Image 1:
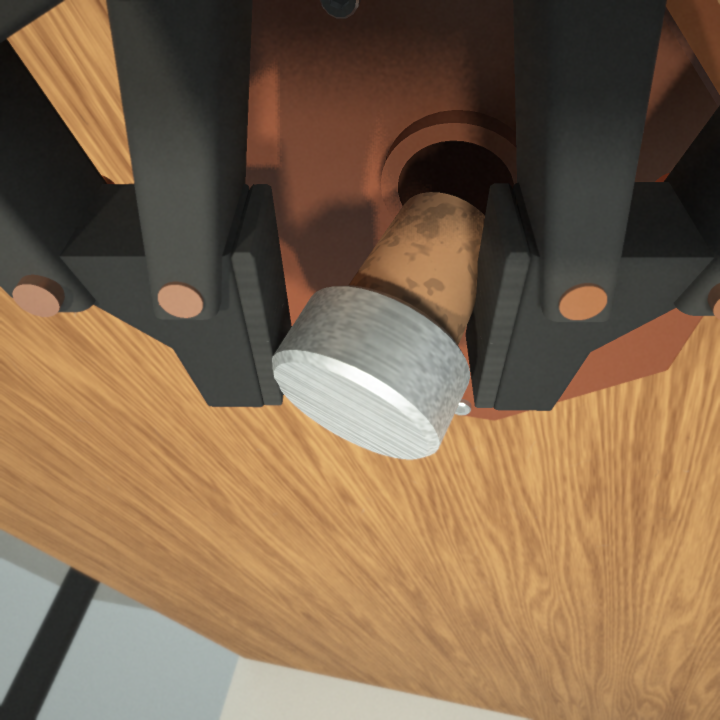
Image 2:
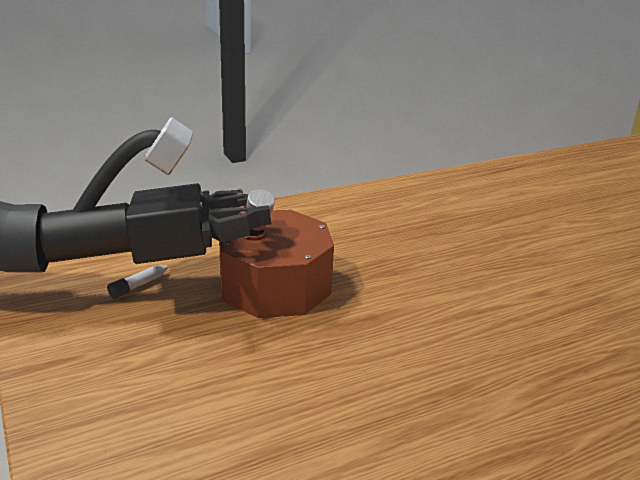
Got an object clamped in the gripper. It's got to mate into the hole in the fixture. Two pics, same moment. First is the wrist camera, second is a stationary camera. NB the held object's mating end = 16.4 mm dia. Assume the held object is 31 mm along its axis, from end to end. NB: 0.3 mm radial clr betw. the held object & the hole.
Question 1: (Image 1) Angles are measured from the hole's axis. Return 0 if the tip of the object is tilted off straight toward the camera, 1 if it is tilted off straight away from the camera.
0
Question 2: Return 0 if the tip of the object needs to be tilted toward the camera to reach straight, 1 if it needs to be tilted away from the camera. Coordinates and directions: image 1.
1
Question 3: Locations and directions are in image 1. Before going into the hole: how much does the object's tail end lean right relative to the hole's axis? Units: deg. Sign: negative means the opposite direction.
-14
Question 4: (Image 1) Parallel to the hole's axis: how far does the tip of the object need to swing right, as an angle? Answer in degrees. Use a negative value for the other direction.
-14
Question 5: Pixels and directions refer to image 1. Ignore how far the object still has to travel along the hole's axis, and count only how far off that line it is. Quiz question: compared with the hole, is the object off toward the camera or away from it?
Away from it
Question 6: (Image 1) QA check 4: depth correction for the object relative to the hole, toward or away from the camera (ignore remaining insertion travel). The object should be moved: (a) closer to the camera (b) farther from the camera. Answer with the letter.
a
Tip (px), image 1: [447, 233]
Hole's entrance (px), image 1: [454, 192]
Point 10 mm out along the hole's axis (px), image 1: [445, 238]
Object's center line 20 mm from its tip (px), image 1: [387, 343]
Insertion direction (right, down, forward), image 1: [0.22, -0.79, 0.56]
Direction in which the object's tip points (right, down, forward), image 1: [0.45, -0.80, 0.39]
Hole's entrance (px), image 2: [254, 231]
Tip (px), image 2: [256, 224]
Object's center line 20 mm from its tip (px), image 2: [259, 207]
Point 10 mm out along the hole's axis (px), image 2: [254, 221]
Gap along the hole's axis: 6.8 mm
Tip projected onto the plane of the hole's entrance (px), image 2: [256, 231]
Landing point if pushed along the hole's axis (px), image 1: [454, 202]
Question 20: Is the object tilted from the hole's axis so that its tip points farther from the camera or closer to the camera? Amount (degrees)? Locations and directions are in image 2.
14° farther
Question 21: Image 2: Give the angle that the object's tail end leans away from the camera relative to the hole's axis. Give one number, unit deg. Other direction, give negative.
-14
